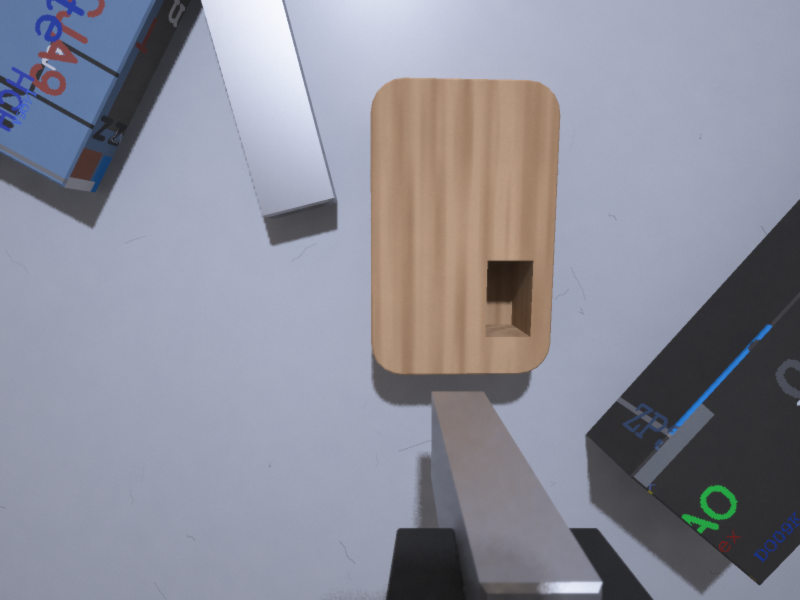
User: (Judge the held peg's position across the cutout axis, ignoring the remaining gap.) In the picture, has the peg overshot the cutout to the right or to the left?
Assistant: It has overshot to the left.

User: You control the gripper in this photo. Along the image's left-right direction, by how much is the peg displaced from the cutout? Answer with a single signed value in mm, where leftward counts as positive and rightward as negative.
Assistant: +18.0 mm

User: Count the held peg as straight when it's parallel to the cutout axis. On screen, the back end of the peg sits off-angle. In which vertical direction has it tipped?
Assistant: Up

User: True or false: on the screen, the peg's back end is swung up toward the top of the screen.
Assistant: True

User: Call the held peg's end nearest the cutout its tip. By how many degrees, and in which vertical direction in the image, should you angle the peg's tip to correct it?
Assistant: 2° up

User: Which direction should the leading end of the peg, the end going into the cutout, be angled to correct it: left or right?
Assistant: left

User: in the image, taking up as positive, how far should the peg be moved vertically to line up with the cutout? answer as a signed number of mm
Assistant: +29.5 mm
